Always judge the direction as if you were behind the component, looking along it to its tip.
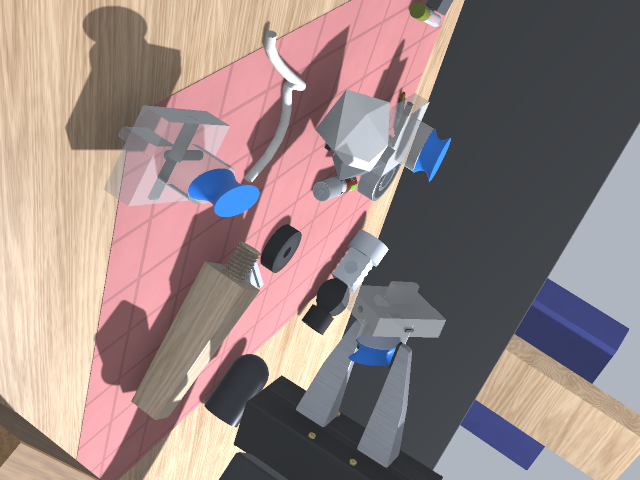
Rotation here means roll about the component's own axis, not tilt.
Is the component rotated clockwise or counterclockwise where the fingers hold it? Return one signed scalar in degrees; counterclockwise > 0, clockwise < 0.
+31
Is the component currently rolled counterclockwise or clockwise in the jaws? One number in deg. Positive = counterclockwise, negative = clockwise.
+31
